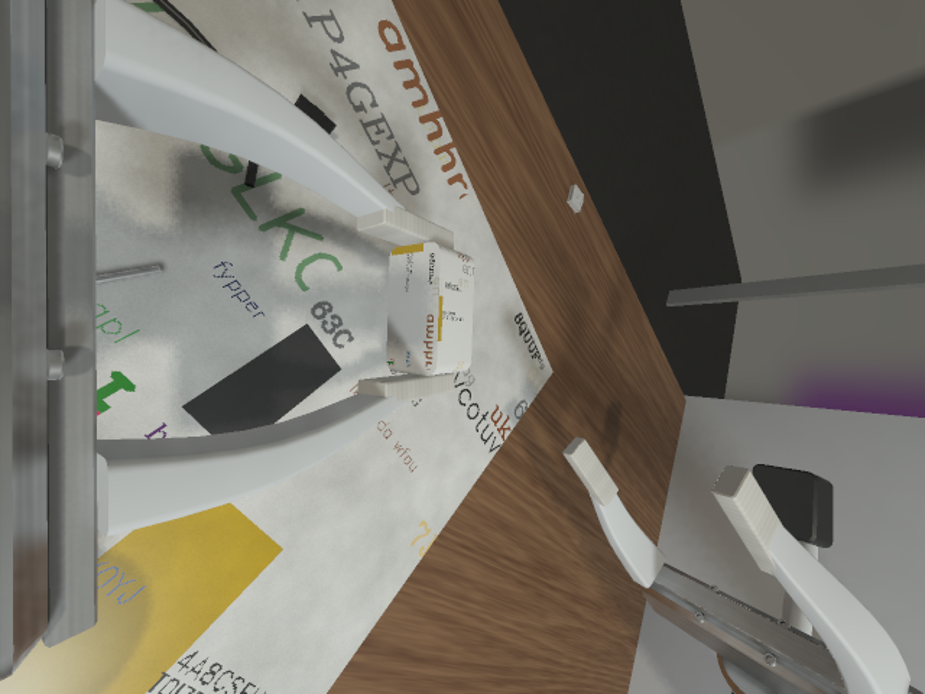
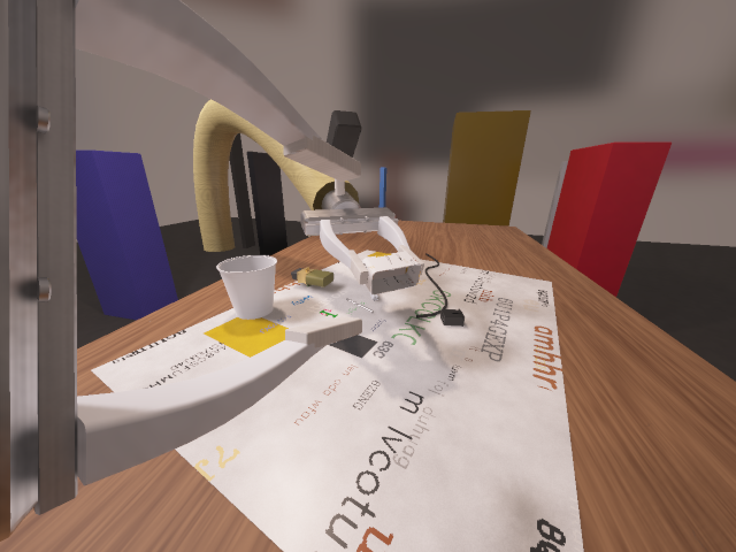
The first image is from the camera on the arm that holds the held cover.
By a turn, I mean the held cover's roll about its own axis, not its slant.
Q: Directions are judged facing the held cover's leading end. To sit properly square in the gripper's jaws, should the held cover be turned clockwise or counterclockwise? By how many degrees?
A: Clockwise, 2.9°

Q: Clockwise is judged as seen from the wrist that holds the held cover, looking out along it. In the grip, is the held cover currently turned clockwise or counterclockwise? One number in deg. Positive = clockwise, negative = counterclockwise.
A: 2.9

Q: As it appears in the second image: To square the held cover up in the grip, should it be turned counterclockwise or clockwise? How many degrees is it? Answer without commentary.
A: Clockwise, 2.9°

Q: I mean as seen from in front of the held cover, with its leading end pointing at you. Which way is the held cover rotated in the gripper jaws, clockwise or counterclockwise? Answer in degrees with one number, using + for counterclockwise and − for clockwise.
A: 2.9
